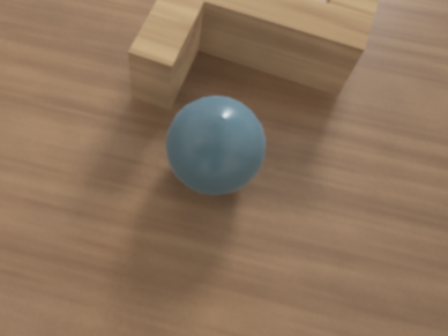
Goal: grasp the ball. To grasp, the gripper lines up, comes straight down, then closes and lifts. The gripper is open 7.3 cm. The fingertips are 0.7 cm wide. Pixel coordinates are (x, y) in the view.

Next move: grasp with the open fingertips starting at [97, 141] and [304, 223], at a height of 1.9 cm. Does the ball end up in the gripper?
No.
